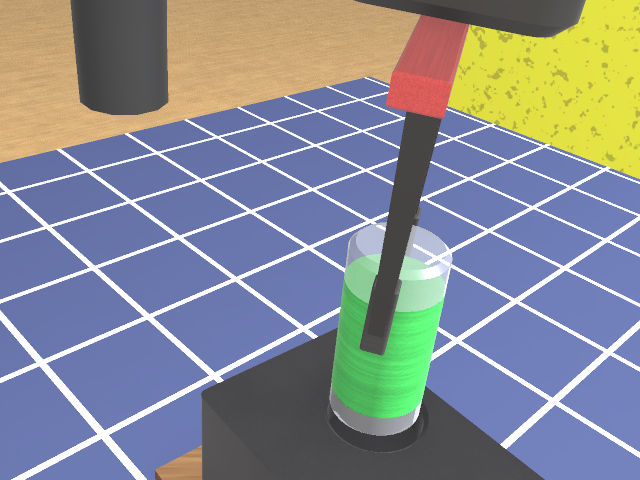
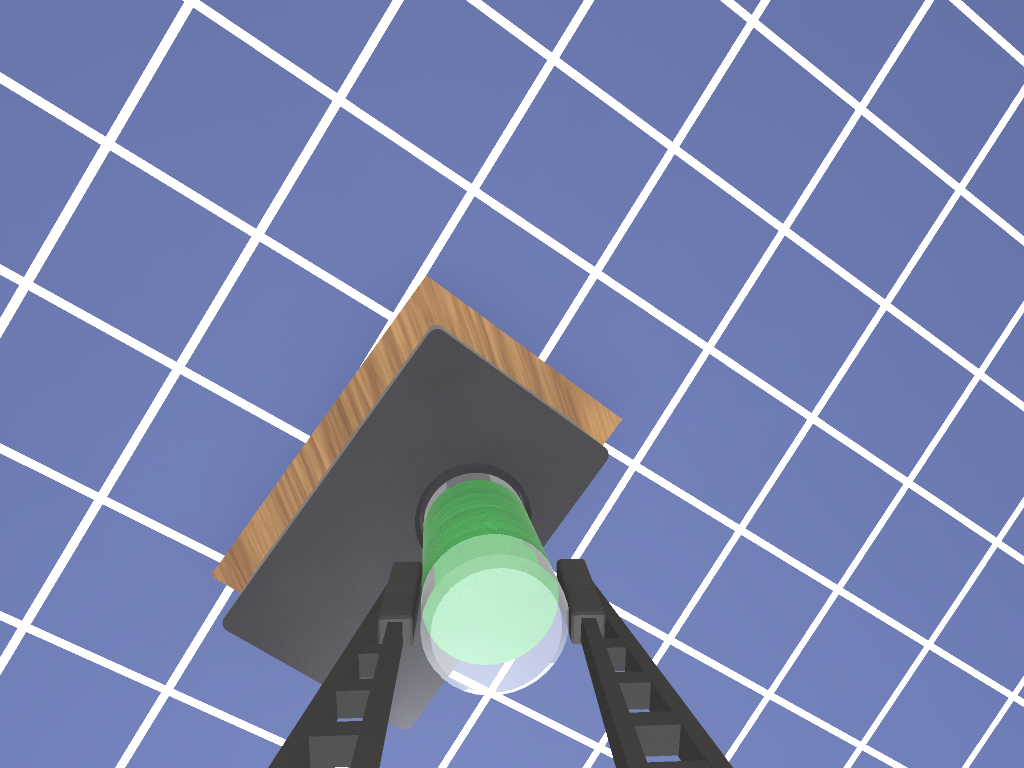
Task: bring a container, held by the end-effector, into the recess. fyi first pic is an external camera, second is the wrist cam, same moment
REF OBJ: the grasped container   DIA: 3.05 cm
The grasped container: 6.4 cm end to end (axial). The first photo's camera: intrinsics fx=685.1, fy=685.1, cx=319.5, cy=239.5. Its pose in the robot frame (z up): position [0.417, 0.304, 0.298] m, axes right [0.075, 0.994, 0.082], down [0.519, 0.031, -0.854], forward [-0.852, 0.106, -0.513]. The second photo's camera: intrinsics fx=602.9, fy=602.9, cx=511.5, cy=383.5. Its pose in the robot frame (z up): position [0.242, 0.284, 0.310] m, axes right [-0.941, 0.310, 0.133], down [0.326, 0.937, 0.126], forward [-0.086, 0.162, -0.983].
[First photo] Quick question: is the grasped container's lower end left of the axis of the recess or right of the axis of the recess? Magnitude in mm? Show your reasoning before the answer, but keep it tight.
Leading end at (373, 405), recess at (375, 411)
Gap along the axis ≈ 2.6 mm
Pushed straight in, it lands at (372, 410)
Its miss has a component of 3.0 px left
Scale that way ≈ 2.97 px/mm
Offset = 3.0 / 2.97 = 1.0 mm
Answer: left, 1.0 mm
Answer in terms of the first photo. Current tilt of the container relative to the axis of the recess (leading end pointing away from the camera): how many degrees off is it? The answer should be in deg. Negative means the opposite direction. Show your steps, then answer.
Leading end at (373, 405)
20 mm back along its center line: (381, 360)
If it were straight, that would be at (381, 360)
The difference has a component of 0.0 px towards the camera
At about 2.02 px/mm, that's 0.0 / 2.02 = 0.0 mm
Its back end leans asin(0.0 / 20) = 0° that way
Answer: 0
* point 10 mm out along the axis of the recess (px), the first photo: (379, 389)
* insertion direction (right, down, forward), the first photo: [-0.08, 0.85, 0.51]
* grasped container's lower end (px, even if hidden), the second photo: (474, 519)
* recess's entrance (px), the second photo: (473, 519)
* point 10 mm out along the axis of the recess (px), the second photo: (476, 531)
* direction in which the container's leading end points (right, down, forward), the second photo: [-0.13, -0.13, 0.98]
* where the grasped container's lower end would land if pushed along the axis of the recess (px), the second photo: (473, 516)
